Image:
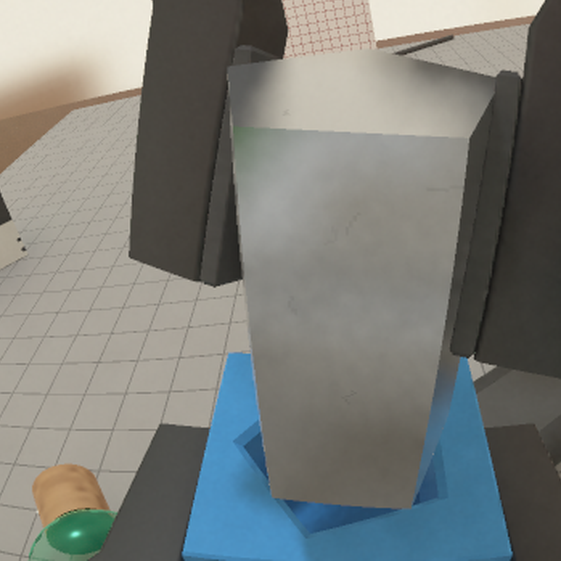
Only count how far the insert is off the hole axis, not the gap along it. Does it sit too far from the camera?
No.

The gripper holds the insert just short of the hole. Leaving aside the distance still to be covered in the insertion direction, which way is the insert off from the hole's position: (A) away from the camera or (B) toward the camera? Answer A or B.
B

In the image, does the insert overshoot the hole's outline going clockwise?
Yes.
